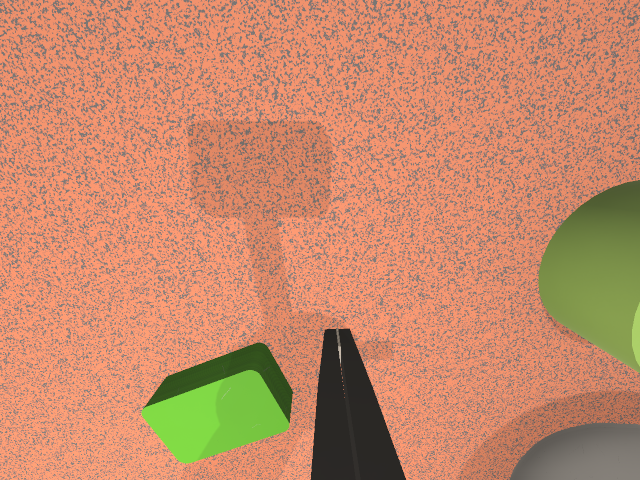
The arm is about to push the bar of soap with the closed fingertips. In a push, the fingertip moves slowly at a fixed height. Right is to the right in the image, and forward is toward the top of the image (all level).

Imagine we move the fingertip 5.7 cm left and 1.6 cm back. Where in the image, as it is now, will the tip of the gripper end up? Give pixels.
[245, 359]

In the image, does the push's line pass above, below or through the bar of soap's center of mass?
Above it

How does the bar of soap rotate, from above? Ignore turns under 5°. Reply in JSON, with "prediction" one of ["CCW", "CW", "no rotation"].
{"prediction": "CCW"}

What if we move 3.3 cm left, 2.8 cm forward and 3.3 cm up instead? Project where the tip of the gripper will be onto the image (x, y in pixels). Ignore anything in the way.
[271, 330]

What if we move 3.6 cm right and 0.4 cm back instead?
[395, 340]
